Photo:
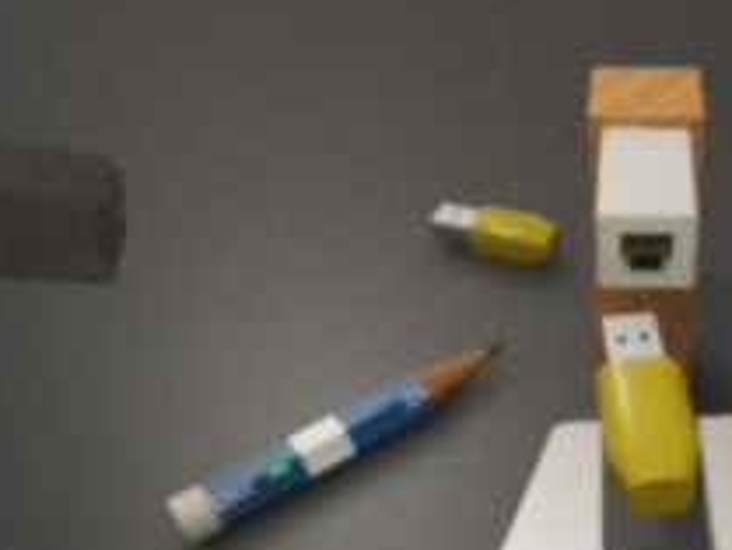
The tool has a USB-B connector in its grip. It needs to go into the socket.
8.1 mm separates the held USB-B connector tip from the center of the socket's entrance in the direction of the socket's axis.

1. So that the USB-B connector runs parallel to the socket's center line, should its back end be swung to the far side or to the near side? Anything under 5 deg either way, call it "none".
none
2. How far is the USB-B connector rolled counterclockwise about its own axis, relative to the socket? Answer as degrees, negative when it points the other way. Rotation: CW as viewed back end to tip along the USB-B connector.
2
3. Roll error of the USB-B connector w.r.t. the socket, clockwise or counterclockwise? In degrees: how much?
Counterclockwise, 2 deg
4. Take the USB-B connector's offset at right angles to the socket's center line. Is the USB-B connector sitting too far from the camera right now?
Yes
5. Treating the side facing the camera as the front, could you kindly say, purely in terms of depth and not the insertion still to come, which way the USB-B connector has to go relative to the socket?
Toward the front
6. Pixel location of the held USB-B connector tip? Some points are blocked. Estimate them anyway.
[628, 331]
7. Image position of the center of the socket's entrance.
[646, 252]
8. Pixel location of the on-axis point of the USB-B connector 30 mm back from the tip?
[656, 473]
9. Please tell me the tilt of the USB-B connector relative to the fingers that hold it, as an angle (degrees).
6 deg
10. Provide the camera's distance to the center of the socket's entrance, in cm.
14.7 cm
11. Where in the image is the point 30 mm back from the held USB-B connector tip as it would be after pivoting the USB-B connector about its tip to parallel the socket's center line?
[626, 477]
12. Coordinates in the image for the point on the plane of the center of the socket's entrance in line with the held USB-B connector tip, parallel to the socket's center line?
[629, 298]
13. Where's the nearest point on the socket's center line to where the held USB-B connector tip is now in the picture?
[646, 284]
